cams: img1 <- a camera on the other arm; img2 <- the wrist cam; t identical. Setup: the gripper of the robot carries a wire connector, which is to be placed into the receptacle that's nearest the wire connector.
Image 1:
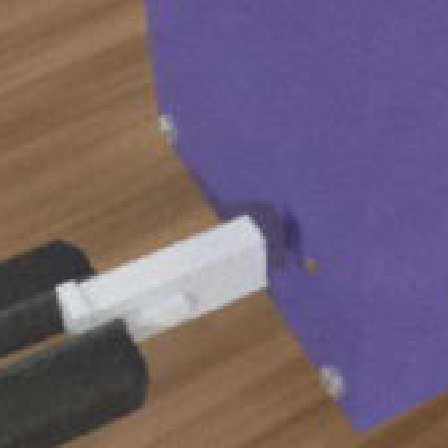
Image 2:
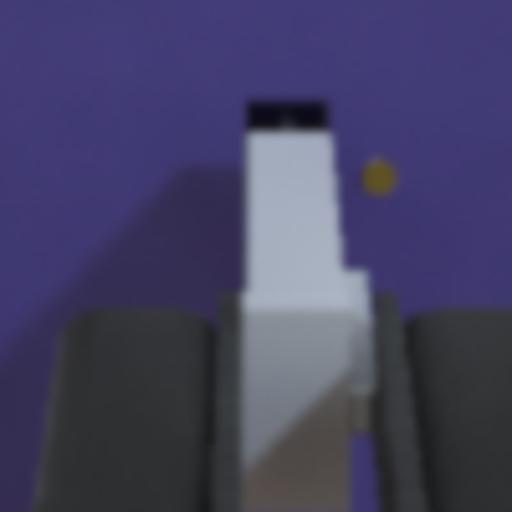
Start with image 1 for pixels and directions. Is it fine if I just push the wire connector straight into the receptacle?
Yes. It's lined up and straight, so push it straight in.
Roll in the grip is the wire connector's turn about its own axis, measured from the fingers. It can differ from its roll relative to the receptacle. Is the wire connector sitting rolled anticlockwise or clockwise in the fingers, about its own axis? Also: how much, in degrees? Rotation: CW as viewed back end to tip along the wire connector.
0°
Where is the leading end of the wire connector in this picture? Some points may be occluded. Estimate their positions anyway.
(259, 250)
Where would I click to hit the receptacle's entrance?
(292, 235)
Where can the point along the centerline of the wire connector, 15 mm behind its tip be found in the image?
(144, 298)
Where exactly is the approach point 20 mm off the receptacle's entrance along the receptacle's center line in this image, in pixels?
(140, 300)
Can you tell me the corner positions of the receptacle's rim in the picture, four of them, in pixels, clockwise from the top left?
(282, 198), (301, 225), (302, 272), (284, 245)
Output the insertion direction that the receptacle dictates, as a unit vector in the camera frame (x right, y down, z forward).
[0.85, -0.36, 0.38]
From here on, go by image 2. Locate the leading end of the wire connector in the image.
(288, 207)
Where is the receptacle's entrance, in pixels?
(287, 176)
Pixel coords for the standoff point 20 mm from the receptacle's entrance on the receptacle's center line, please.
(293, 331)
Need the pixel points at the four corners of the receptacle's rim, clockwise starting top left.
(244, 99), (330, 99), (329, 251), (244, 251)
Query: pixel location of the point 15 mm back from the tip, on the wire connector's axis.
(293, 327)
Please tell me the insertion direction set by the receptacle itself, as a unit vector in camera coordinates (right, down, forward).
[0.00, -0.32, 0.95]
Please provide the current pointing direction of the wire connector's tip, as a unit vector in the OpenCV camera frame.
[0.00, -0.32, 0.95]
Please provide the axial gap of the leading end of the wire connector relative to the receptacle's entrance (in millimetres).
4.5
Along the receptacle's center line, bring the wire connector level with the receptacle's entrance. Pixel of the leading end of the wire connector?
(287, 176)
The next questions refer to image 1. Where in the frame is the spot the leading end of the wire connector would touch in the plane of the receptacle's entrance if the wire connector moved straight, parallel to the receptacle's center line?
(292, 235)
